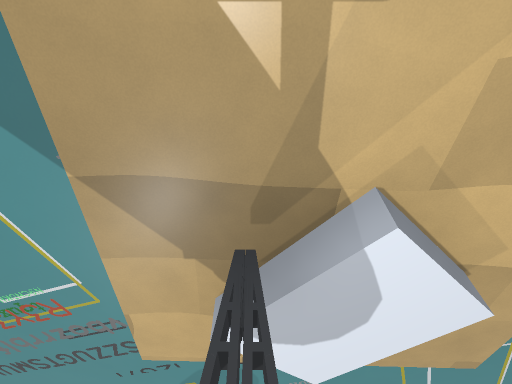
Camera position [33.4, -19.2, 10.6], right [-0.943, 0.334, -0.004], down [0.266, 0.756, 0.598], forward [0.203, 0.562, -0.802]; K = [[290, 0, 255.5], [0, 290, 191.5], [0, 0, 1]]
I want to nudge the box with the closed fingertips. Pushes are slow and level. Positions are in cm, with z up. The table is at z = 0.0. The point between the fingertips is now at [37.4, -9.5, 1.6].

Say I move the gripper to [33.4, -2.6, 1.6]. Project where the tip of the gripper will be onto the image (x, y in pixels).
[353, 316]

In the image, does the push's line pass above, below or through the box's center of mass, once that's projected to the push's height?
Through it

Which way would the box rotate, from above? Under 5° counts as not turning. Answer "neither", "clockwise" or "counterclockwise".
neither

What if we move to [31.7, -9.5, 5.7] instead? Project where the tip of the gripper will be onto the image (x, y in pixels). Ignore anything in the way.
[412, 319]

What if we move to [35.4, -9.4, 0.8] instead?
[287, 235]

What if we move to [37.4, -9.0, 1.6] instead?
[248, 262]

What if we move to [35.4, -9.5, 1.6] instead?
[287, 247]
